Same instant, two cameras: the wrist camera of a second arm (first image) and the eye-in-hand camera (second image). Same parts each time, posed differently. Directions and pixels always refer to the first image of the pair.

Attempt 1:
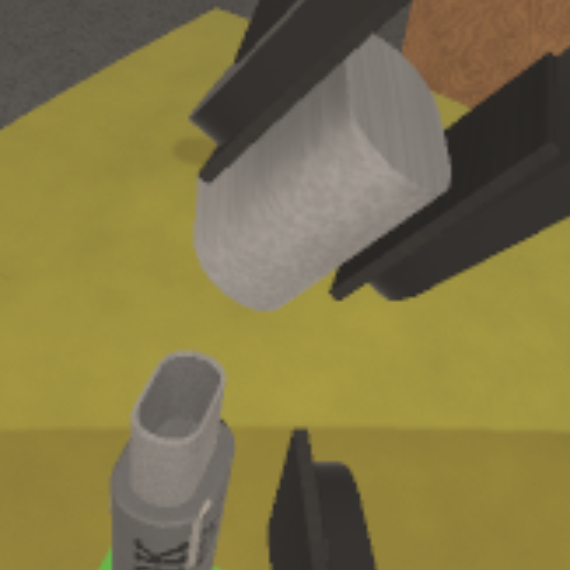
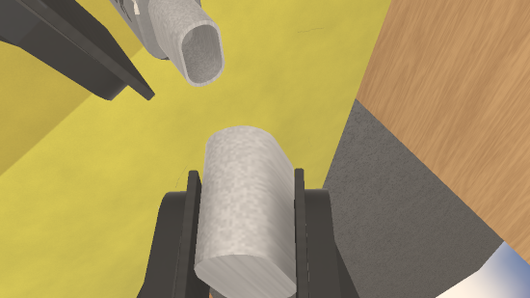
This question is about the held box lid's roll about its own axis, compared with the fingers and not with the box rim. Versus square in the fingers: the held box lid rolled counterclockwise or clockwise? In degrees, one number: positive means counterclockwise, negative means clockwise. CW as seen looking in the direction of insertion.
21
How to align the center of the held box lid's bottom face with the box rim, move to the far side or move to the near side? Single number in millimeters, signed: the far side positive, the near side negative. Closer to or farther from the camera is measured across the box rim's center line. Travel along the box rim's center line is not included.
-1.4
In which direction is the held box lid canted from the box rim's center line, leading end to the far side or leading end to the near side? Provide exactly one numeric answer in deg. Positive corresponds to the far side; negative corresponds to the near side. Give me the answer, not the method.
8

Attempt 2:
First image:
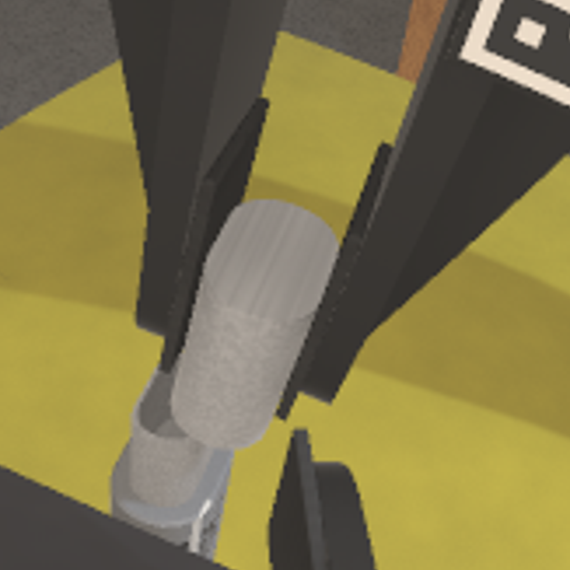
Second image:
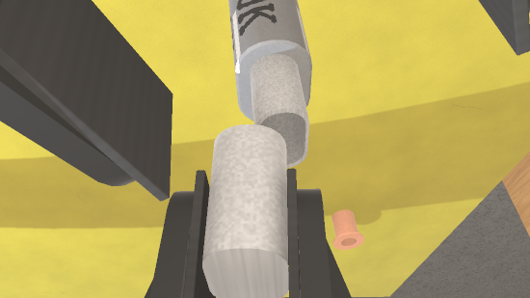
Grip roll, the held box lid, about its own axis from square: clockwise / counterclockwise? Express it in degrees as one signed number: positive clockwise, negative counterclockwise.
0
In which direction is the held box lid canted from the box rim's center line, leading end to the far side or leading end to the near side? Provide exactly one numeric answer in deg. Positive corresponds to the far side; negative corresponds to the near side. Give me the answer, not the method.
1

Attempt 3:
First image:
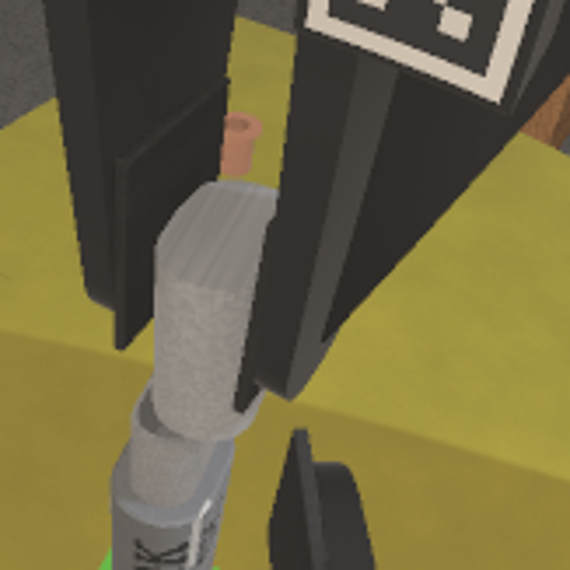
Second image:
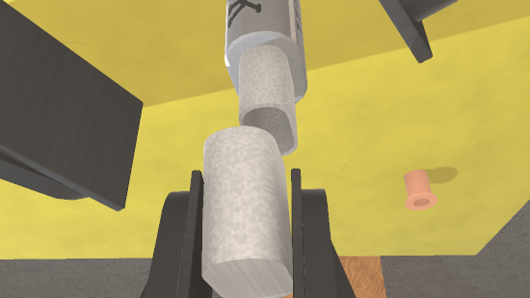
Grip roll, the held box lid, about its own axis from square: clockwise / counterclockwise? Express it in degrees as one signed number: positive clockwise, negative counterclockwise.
-10
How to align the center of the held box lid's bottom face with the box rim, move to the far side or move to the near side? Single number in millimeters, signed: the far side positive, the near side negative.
1.4
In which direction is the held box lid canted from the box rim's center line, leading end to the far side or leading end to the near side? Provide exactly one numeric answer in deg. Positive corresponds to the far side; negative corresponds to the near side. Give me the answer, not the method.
-2

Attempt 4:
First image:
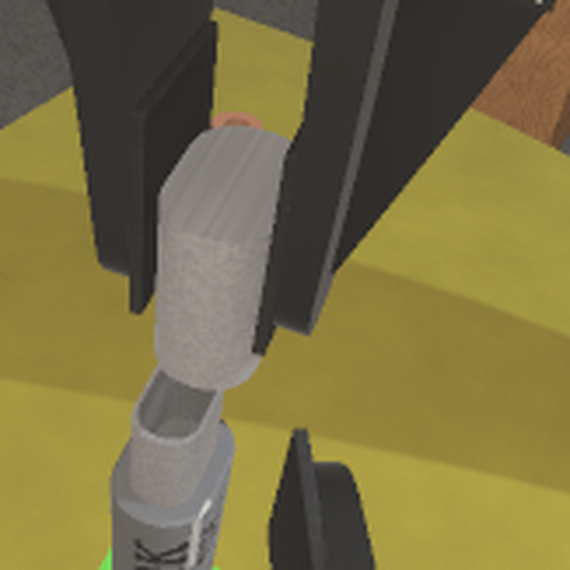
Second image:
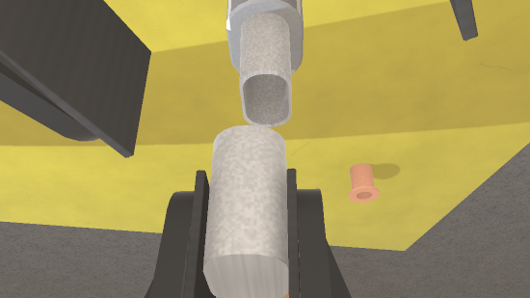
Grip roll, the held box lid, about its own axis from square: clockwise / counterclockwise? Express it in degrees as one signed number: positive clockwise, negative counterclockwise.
0
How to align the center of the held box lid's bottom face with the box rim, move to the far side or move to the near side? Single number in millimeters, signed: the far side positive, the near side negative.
-3.2
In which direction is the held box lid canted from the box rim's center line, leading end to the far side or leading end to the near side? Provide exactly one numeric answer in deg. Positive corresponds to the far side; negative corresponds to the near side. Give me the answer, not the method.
3

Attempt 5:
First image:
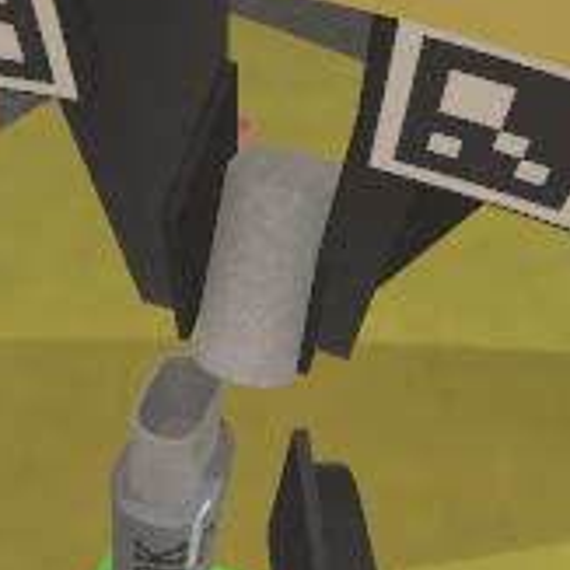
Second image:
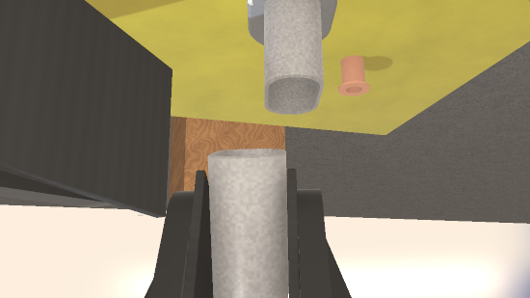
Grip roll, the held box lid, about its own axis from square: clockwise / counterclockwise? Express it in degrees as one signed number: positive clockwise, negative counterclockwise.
0
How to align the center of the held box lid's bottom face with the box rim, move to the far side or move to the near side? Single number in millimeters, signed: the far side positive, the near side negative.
-2.0
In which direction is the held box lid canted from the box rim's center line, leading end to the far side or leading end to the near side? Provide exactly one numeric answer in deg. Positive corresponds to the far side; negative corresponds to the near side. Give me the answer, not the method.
-21

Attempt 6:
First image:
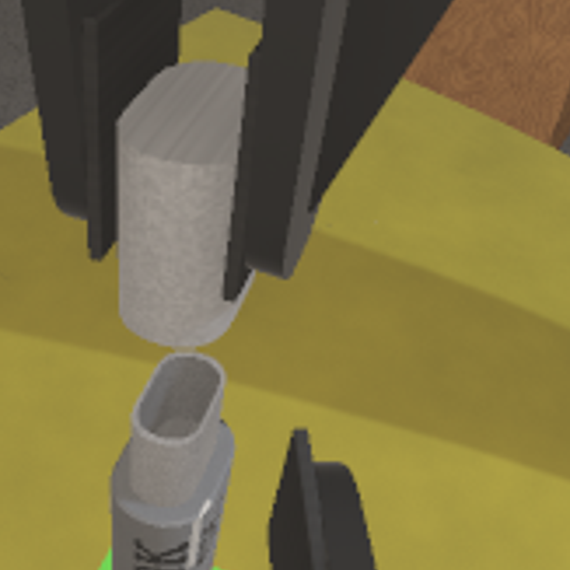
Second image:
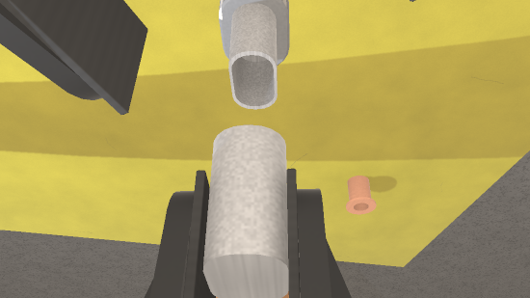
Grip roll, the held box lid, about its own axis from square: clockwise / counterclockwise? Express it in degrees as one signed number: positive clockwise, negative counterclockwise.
0
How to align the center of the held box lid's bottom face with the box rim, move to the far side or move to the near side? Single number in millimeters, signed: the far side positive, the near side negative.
0.0
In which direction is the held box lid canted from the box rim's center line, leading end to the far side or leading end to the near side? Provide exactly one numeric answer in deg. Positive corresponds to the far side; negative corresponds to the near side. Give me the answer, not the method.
0
